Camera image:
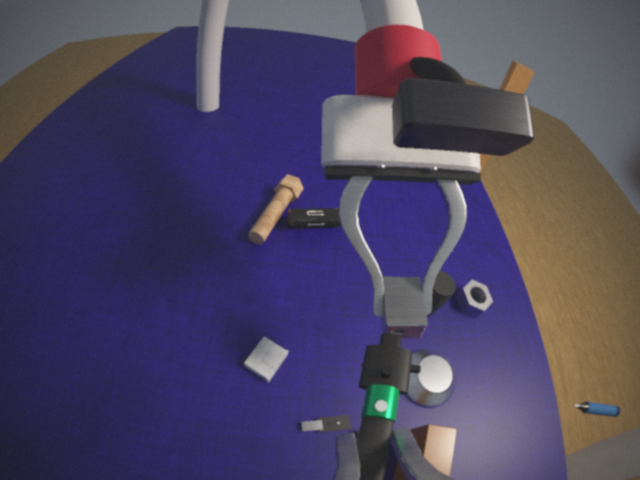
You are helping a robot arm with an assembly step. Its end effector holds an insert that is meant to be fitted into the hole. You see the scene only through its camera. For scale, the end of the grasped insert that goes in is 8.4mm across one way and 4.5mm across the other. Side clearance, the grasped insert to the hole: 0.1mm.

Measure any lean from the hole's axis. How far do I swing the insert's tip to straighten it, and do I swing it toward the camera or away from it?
3°, toward the camera
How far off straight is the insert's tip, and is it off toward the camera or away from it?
3°, away from the camera
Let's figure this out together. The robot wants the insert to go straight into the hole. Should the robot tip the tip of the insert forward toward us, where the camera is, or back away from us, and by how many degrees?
Forward toward us, 3 degrees.
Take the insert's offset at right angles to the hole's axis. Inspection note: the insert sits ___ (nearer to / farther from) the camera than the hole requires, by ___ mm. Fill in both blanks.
Nearer to, 63.6 mm
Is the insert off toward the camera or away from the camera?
toward the camera
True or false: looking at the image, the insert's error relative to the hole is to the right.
False
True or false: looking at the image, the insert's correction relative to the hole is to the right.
True
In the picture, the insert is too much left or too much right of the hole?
Too much left
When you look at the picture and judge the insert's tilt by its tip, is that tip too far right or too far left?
The tip is too far right.
